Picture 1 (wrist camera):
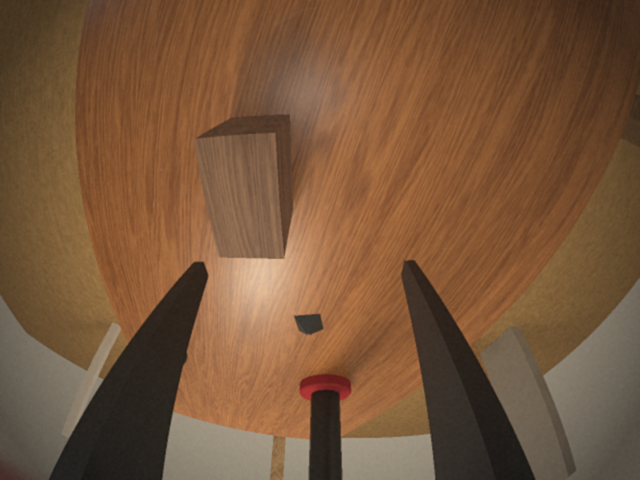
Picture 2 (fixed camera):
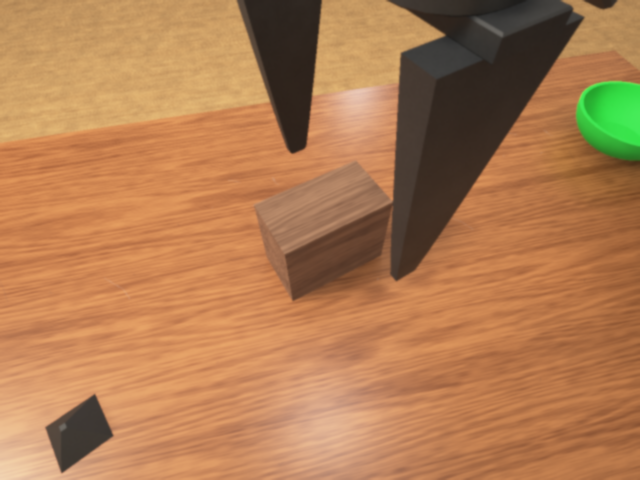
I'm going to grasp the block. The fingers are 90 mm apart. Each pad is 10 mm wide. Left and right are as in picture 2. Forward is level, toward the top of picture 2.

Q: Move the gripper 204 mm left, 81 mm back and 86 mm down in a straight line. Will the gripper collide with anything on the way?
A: No.
